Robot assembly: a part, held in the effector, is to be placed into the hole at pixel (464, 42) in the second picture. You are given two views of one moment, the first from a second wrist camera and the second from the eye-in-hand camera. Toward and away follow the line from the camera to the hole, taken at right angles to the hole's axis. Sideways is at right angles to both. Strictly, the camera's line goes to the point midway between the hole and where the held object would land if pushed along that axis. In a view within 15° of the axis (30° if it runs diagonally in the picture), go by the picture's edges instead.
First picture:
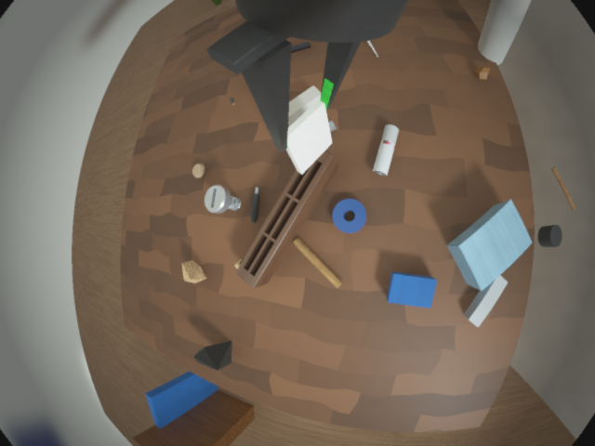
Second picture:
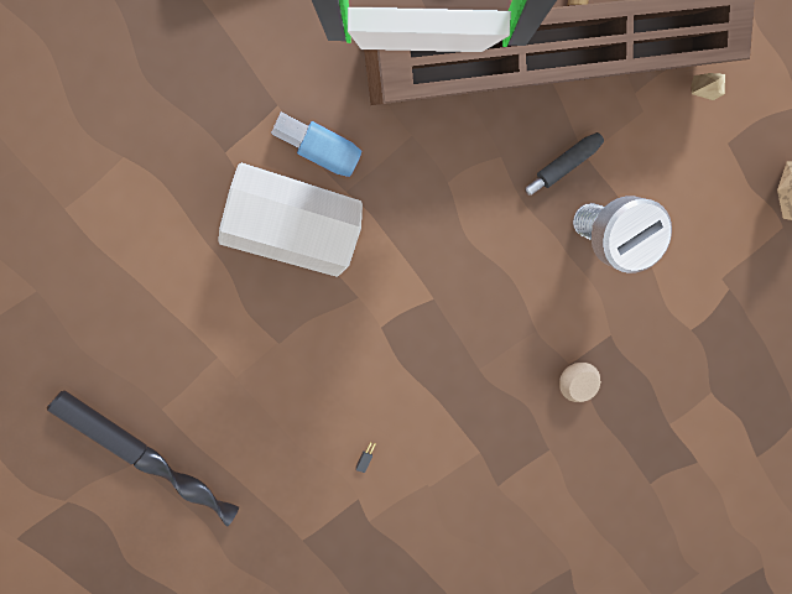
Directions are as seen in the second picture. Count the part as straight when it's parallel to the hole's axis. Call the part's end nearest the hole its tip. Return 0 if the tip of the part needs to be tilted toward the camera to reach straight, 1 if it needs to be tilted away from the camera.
0

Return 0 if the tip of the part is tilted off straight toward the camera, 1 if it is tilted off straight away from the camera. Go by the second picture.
1

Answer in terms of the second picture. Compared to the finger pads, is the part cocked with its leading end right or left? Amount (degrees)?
0°

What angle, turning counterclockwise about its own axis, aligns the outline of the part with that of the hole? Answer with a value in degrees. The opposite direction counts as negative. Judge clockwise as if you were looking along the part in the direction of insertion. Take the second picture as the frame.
8

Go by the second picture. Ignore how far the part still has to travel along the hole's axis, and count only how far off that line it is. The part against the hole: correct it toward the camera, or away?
away

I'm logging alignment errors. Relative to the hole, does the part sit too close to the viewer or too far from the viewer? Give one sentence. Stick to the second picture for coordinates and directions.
It sits too close to the viewer.

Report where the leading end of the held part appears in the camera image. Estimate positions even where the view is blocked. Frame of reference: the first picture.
(315, 156)

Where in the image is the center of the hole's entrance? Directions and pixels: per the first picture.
(308, 180)

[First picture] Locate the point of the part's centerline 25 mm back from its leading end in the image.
(310, 143)

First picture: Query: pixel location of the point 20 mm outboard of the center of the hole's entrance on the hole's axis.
(302, 175)

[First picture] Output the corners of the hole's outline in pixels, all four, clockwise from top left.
(316, 160), (322, 163), (299, 200), (294, 197)

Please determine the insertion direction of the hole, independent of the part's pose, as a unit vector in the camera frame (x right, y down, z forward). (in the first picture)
[0.36, 0.08, 0.93]

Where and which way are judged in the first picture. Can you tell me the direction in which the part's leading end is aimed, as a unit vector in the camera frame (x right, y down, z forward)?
[0.25, 0.25, 0.93]

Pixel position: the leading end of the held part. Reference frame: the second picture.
(421, 41)

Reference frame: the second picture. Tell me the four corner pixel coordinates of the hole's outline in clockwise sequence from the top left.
(409, 38), (517, 27), (518, 45), (410, 57)

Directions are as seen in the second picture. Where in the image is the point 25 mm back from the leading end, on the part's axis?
(424, 35)

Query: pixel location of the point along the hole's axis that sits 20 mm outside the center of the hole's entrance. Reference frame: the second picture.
(479, 36)

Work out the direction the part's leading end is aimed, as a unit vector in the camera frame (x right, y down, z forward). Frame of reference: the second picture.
[0.01, -0.33, 0.94]

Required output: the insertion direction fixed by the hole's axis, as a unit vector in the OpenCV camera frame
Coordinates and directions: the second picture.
[-0.19, -0.30, 0.93]

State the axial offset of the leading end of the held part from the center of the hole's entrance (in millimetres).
18

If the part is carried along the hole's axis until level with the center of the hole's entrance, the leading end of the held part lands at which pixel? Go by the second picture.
(411, 47)

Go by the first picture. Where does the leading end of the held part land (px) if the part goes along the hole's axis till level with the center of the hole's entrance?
(319, 162)
